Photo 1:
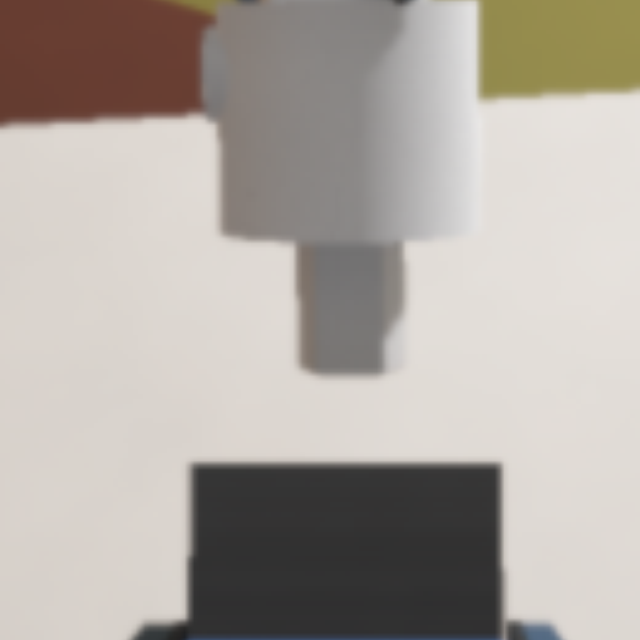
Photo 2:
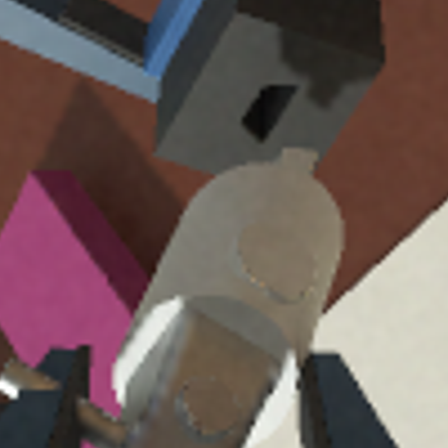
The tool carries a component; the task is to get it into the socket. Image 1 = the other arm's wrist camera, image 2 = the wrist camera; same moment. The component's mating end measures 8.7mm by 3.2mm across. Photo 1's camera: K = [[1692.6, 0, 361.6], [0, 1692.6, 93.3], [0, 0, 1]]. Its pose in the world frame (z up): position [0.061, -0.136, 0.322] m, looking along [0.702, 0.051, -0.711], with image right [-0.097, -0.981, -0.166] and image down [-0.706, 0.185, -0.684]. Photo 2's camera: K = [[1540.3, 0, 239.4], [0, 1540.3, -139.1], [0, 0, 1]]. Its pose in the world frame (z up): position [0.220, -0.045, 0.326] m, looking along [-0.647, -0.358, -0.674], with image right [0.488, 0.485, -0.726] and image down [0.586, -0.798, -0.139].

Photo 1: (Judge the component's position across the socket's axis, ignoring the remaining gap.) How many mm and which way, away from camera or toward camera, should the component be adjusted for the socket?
2 mm toward the camera.
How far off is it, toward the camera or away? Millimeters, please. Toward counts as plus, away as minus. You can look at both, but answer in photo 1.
-2 mm
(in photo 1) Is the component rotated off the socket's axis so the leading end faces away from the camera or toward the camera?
away
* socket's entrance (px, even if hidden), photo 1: [346, 466]
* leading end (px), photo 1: [351, 371]
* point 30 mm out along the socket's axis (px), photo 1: [347, 87]
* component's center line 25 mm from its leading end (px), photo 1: [346, 55]
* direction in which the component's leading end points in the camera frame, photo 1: [0.01, 1.00, 0.04]
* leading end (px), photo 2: [287, 170]
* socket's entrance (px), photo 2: [266, 110]
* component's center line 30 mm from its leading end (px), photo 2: [200, 385]
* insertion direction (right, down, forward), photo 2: [0.01, -0.57, 0.82]
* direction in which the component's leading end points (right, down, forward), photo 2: [0.27, -0.44, 0.86]
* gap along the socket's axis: 7 mm
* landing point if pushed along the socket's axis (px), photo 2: [286, 119]
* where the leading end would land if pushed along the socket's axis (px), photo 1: [350, 467]
